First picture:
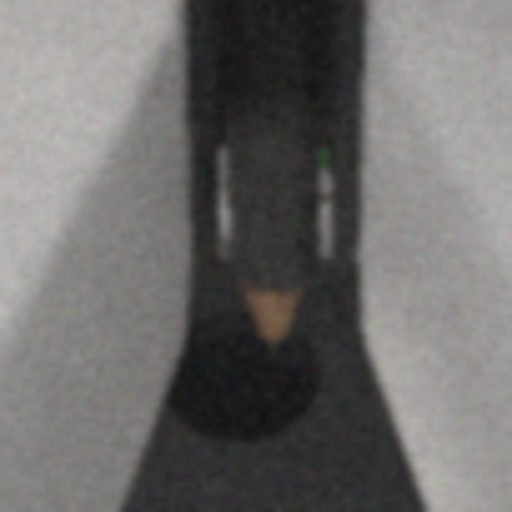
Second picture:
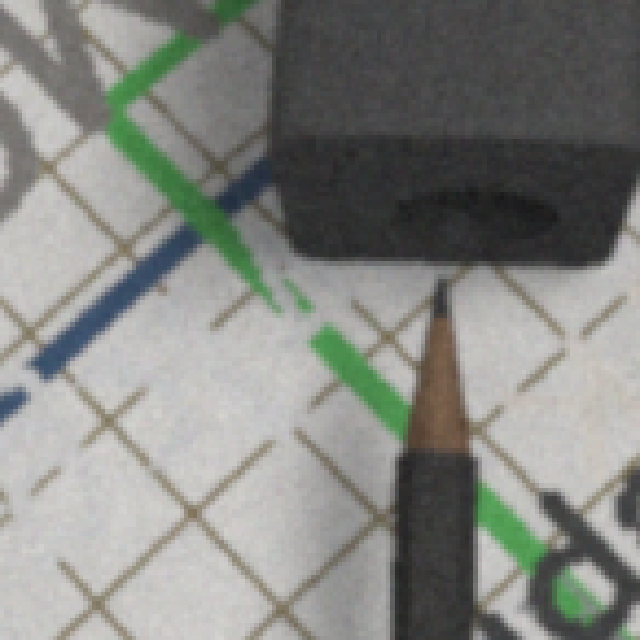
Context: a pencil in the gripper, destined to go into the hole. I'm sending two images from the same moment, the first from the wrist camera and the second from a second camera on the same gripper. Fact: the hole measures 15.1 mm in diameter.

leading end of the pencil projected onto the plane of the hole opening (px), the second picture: (444, 214)
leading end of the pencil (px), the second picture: (442, 277)
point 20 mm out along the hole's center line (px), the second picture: (472, 424)
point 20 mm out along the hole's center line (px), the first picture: (237, 272)
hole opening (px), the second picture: (478, 218)
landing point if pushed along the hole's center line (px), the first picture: (273, 380)
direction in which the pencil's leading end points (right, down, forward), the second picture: [0.01, -0.99, 0.10]
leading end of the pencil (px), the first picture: (273, 350)
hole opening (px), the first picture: (239, 374)
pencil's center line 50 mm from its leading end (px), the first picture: (275, 21)
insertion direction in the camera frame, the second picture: [0.02, -0.99, 0.10]
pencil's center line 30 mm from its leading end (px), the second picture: (433, 600)
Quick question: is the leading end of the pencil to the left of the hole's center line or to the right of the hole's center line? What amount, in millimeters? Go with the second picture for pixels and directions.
left, 3 mm
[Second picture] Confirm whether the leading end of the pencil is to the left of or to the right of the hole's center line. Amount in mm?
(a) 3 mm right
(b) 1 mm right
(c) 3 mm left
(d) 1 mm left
c
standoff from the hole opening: 6 mm
